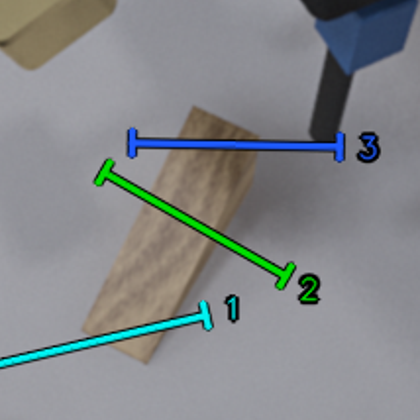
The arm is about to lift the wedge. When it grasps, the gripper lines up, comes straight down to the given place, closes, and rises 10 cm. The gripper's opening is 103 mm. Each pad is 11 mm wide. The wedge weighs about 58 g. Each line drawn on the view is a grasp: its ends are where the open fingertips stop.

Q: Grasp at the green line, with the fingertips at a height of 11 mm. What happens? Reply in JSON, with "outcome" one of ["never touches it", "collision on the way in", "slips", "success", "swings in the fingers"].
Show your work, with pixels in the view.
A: Open fingertips: (104, 172) and (285, 276)
Way in: clear.
The fingers overlap it by 23 mm from their tips.
Width at the pads: 34 mm
Once gripped, the pads press on it head-on.
Weight: about 58 g
Center of mass: (186, 214), 0 mm horizontally from the middle of where it's gripped
The pads can hold that.
Answer: {"outcome": "success"}
